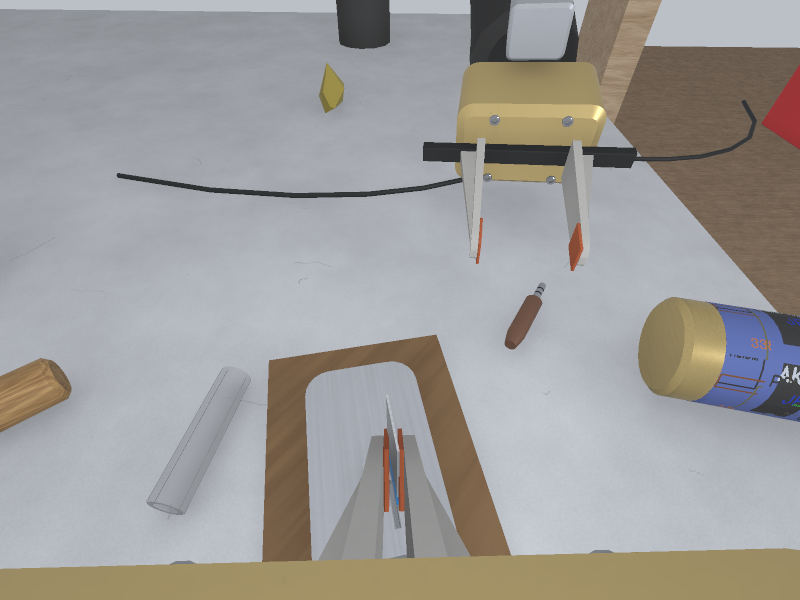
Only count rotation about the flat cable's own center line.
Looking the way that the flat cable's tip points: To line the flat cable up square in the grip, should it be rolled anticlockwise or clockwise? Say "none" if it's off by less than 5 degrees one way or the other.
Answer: clockwise
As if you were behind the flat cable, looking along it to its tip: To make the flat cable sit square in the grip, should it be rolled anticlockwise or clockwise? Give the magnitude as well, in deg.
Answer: 10 degrees clockwise
